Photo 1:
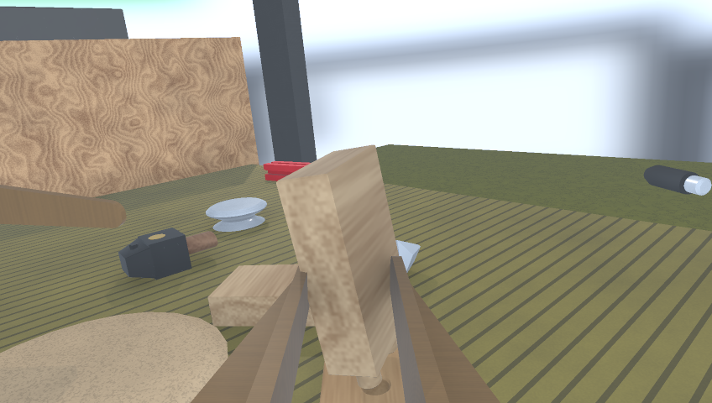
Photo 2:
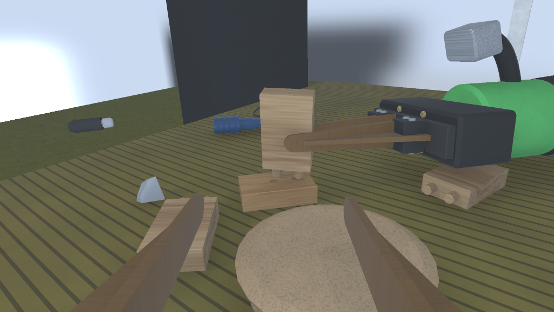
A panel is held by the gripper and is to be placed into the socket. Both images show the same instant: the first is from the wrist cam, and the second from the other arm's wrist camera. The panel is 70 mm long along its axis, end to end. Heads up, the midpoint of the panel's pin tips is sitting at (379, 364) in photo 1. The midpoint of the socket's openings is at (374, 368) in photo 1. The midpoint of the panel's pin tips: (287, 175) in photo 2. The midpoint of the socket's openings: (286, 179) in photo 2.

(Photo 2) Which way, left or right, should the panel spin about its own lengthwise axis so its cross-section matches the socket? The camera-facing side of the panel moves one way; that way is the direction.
Right
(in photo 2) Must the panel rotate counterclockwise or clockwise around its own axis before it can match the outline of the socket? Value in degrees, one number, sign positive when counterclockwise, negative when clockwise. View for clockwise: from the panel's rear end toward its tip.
21
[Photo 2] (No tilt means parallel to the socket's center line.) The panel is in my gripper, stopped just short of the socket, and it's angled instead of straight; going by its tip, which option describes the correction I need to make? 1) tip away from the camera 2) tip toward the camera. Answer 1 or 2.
2
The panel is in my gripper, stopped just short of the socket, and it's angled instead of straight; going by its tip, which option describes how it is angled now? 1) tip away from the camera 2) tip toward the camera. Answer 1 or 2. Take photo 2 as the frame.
1
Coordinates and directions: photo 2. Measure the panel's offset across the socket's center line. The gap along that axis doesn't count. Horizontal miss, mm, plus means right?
1.0 mm
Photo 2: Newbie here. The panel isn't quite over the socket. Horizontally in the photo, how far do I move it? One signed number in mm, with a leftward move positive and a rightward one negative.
+1.0 mm
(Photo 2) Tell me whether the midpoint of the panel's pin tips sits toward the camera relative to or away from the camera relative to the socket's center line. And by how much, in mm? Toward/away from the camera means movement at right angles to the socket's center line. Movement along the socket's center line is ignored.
Away, 1.8 mm
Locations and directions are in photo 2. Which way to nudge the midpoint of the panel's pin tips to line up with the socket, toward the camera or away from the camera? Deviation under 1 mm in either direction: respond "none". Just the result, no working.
Toward
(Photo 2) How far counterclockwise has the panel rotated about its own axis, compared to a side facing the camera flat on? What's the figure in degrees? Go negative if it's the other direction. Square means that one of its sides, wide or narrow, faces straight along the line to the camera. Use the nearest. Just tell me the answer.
-9
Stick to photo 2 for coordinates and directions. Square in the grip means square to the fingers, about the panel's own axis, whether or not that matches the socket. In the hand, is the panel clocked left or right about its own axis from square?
Left
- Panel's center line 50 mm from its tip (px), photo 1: (345, 224)
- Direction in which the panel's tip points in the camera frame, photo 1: [0.22, 0.94, 0.24]
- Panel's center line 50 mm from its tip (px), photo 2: (287, 118)
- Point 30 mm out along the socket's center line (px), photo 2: (285, 144)
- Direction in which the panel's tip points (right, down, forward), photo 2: [0.02, 0.87, 0.49]
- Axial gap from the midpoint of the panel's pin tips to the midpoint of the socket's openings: 2.2 mm
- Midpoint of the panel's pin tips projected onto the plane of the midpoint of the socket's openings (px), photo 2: (287, 178)
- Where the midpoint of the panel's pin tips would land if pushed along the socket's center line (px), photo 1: (379, 370)
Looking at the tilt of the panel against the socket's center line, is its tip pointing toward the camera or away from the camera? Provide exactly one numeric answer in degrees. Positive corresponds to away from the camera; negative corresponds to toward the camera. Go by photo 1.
0
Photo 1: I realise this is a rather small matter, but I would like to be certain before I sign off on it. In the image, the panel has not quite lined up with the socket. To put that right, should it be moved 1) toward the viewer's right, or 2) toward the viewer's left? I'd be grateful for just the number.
2
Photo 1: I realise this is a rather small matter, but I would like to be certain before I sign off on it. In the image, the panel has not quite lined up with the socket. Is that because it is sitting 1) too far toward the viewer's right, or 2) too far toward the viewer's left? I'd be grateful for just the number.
1
